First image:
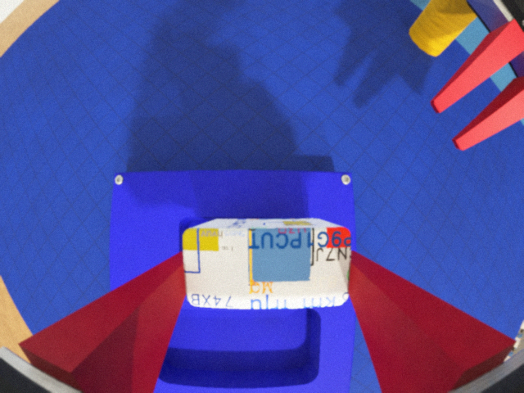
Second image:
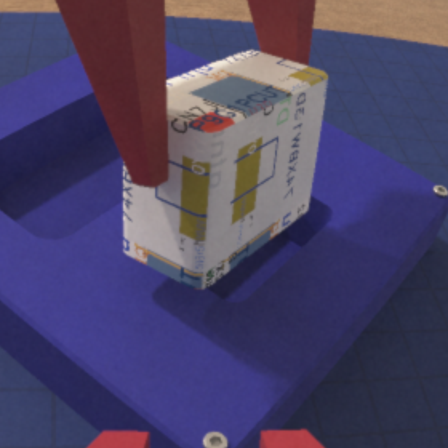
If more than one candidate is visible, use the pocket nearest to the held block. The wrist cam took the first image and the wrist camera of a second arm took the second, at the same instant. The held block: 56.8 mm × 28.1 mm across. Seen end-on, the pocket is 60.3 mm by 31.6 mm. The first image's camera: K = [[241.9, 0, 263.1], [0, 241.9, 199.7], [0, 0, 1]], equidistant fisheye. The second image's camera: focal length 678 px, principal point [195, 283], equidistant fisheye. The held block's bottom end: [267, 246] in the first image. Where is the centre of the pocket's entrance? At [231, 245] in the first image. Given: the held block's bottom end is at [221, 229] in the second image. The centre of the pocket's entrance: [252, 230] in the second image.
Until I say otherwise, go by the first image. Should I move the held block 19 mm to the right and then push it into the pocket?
No. That move goes the wrong way. Swing the held block's back end 5 degrees to the right and 10 degrees toward the top of the picture, pivoting on its leading end. Move the held block 19 mm to the left. Then slide it straight in.
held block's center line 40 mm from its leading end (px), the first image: [267, 267]
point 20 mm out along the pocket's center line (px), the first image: [228, 245]
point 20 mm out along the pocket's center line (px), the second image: [264, 181]
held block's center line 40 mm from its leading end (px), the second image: [232, 100]
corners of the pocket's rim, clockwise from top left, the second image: [152, 251], [264, 168], [339, 212], [236, 308]
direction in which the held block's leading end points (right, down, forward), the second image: [-0.05, 0.79, 0.61]
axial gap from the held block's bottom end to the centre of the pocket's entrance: 12 mm
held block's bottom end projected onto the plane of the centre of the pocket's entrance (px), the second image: [215, 258]
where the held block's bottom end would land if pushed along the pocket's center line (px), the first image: [265, 245]
